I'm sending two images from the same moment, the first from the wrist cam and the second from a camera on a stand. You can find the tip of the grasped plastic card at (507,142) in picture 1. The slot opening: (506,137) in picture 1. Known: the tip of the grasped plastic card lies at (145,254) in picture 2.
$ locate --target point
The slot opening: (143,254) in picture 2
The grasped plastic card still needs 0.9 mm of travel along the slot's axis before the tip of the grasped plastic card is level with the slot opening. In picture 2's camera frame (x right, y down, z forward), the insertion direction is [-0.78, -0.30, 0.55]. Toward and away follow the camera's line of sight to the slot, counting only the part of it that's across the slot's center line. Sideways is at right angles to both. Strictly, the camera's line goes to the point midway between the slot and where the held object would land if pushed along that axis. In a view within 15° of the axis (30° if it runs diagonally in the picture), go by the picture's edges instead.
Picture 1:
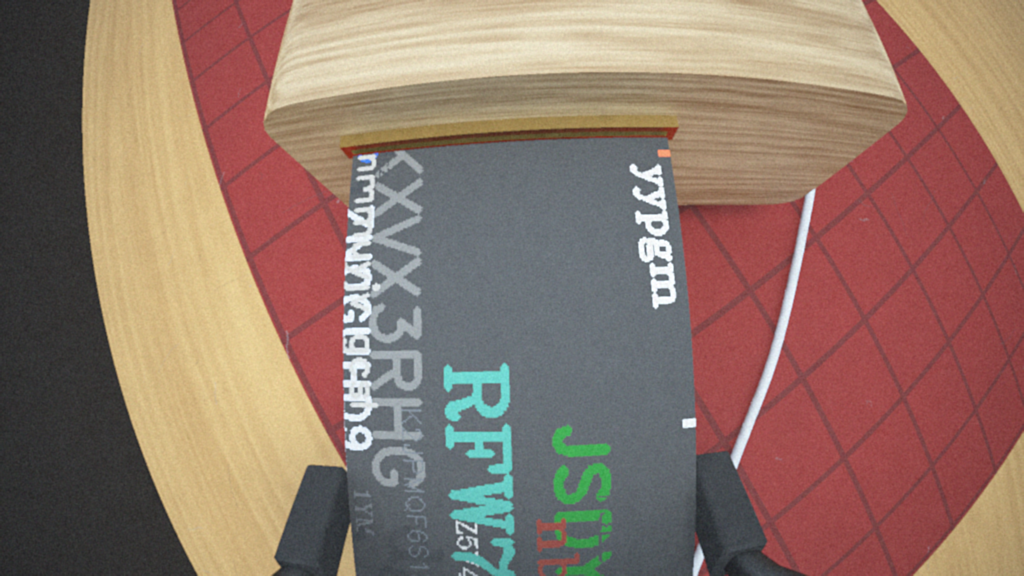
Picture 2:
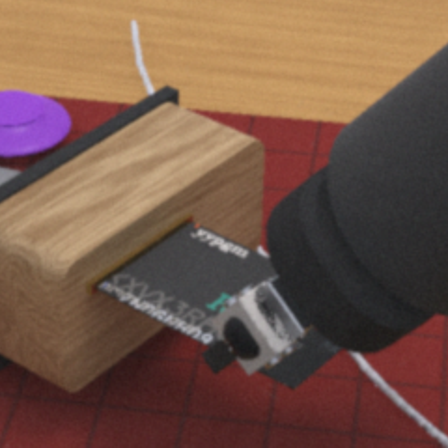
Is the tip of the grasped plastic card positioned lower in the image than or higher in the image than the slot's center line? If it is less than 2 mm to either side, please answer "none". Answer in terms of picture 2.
none
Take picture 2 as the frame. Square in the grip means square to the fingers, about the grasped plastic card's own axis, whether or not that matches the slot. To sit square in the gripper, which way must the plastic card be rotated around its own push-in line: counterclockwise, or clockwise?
It must be rotated clockwise, by 3 degrees.
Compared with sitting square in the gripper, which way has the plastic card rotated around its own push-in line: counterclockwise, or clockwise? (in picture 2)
It has rotated counterclockwise, by 3 degrees.
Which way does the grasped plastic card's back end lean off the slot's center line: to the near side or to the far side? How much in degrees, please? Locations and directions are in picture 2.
0 degrees
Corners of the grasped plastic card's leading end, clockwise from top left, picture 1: (360,154), (659,136), (658,139), (362,156)
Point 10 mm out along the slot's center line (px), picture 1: (508,192)
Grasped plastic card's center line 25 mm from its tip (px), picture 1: (512,290)
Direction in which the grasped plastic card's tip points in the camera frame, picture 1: [-0.03, -0.98, 0.18]
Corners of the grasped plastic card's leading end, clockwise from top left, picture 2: (99,285), (190,223), (190,225), (99,287)
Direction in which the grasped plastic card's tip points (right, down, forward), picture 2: [-0.78, -0.30, 0.55]
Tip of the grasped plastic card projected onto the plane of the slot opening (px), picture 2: (143,253)
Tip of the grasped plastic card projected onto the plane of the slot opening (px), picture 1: (507,137)
